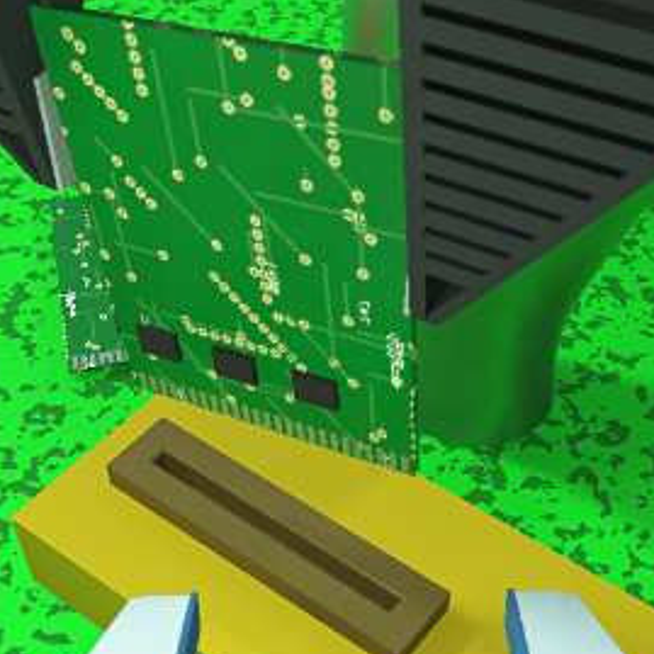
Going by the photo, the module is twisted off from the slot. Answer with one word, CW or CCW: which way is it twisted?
CCW
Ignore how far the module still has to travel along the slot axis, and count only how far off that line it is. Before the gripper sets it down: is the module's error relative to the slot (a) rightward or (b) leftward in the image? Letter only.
a
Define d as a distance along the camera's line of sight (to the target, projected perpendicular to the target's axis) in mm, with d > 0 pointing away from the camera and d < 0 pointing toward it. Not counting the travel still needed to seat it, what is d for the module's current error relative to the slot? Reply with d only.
2.7
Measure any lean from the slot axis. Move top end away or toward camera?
toward
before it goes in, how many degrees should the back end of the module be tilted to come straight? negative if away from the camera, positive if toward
+4°
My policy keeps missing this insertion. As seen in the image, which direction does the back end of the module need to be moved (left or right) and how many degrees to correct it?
Right, 5 degrees
